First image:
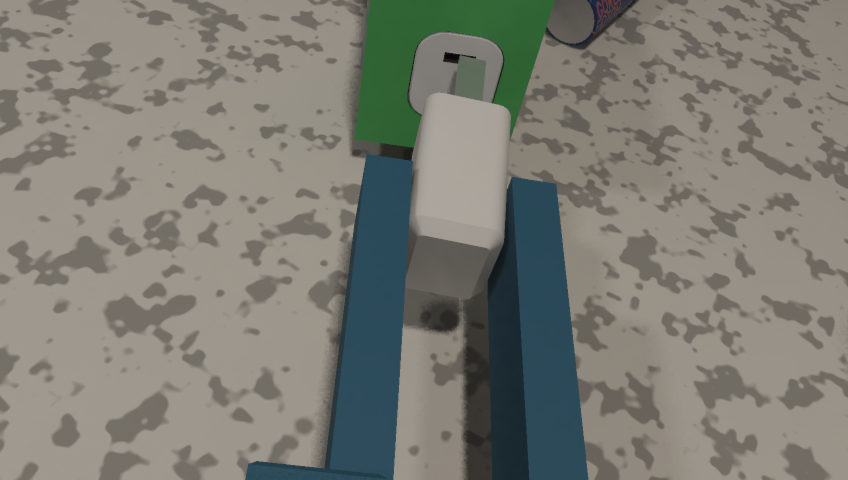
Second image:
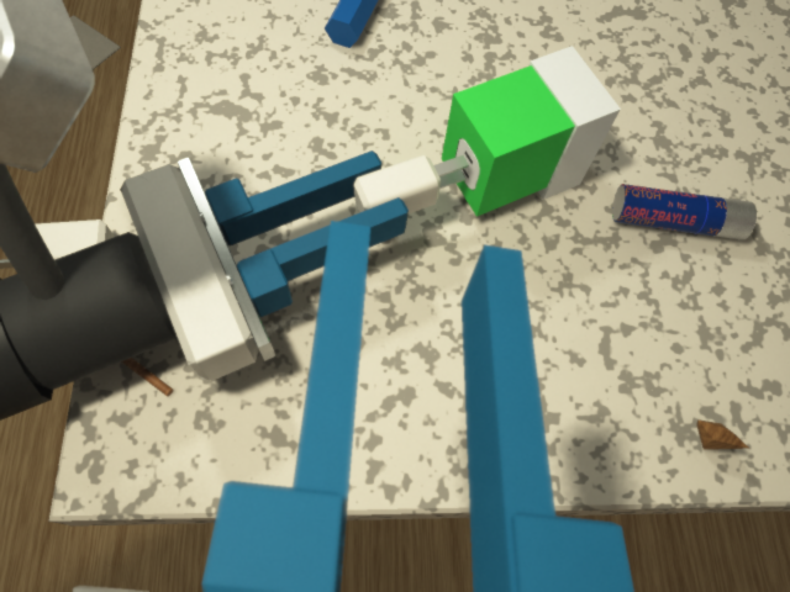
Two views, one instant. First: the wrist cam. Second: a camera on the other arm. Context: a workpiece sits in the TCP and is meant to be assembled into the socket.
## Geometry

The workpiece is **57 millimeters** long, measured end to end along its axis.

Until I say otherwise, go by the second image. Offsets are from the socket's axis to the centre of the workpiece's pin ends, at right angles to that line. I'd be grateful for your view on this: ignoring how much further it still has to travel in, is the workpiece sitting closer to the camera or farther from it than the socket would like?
closer

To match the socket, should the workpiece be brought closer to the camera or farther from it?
Farther

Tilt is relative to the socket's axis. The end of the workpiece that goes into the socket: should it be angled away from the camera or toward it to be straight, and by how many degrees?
Away from the camera, 4°

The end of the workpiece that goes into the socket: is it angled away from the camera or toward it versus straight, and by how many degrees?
Toward the camera, 4°

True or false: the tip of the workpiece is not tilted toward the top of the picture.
True

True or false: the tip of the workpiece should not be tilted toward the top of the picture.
False

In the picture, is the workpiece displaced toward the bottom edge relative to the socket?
Yes

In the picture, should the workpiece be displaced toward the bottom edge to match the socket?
No

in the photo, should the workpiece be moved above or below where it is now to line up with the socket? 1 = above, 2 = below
1
